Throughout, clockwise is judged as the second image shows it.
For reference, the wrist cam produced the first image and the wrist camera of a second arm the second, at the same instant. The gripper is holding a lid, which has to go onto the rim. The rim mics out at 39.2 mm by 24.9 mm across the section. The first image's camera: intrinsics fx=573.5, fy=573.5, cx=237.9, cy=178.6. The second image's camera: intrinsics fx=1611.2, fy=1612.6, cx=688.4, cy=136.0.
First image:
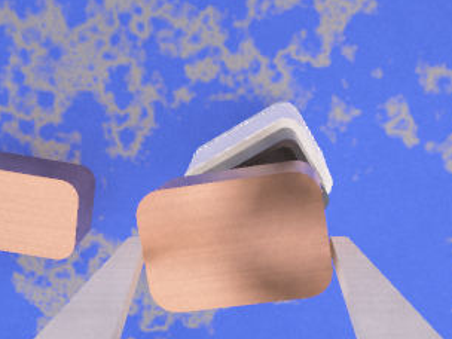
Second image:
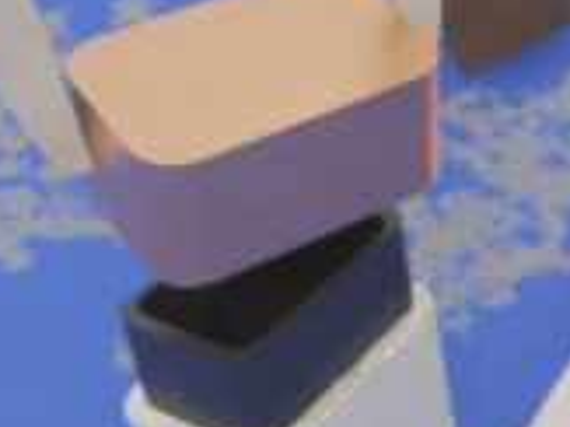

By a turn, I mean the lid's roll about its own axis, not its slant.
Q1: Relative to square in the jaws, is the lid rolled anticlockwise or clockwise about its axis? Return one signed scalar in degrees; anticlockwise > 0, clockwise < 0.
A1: 9.2
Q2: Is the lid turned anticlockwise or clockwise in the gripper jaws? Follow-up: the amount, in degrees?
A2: 9.2 degrees anticlockwise
